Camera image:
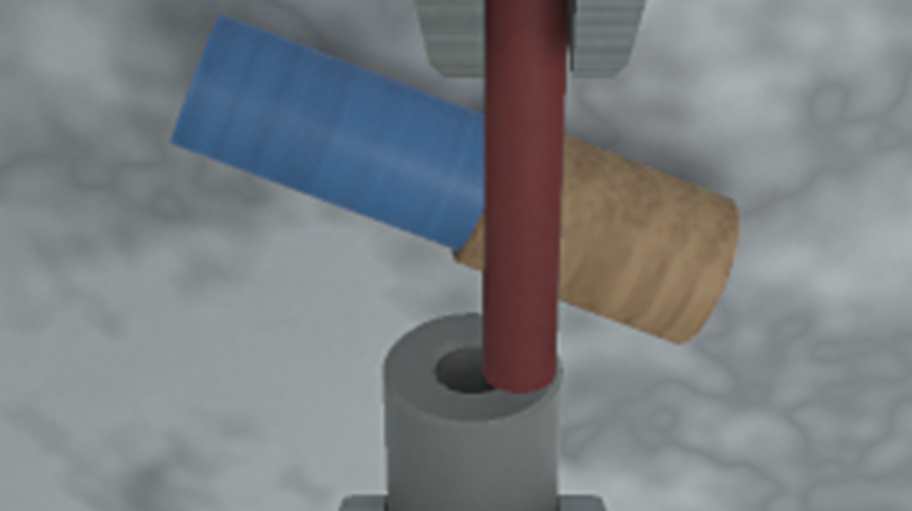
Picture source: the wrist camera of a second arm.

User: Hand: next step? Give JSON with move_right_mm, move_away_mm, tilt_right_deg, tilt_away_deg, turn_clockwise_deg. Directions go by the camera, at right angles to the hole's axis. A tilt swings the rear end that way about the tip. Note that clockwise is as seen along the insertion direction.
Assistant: {"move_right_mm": -3.1, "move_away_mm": 3.6, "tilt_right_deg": 0, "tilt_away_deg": 0, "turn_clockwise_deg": 0}
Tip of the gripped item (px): (519, 369)
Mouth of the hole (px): (472, 364)
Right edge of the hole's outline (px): (510, 365)
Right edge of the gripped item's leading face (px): (556, 370)
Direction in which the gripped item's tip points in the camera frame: [0.00, 0.86, 0.51]
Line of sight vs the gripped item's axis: 50°
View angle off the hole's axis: 51°
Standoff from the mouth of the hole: 2.6 mm
